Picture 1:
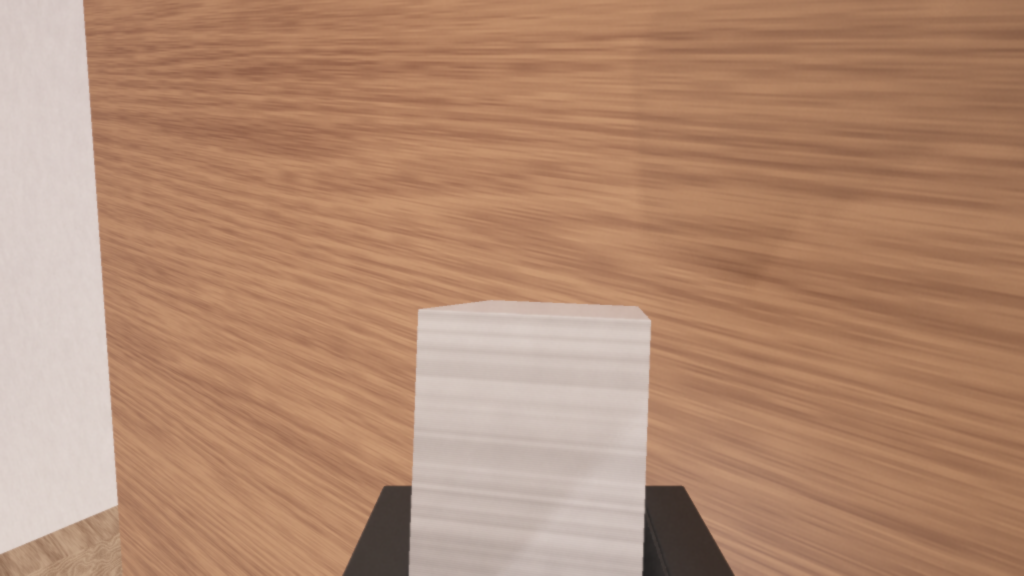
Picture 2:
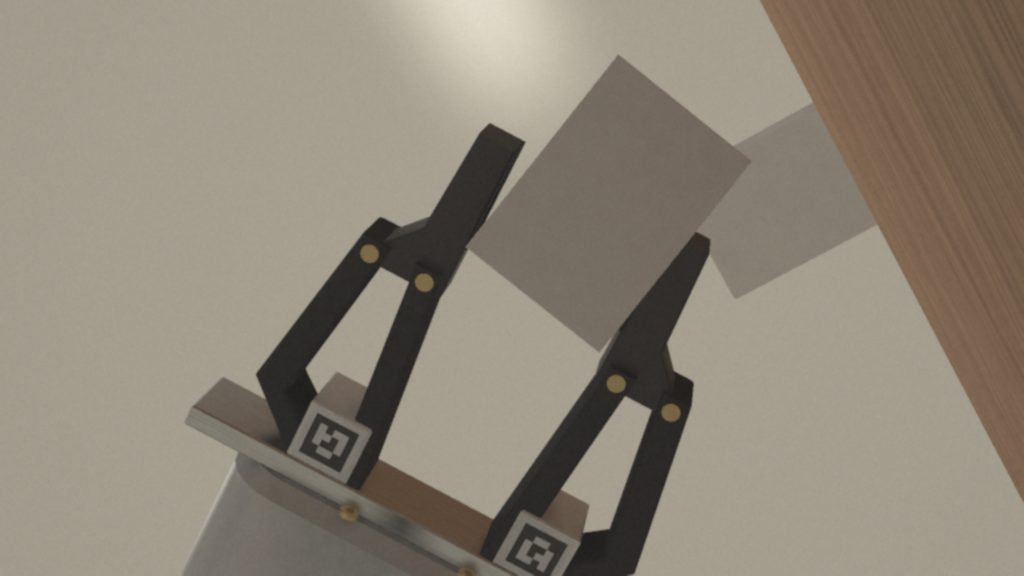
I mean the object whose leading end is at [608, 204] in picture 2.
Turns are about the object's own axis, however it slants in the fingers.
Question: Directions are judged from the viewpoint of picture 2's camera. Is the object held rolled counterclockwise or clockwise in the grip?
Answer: Clockwise

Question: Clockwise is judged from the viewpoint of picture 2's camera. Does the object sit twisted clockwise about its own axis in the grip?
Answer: Yes

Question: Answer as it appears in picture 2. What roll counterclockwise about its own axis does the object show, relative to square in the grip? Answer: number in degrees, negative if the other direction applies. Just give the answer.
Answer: -11
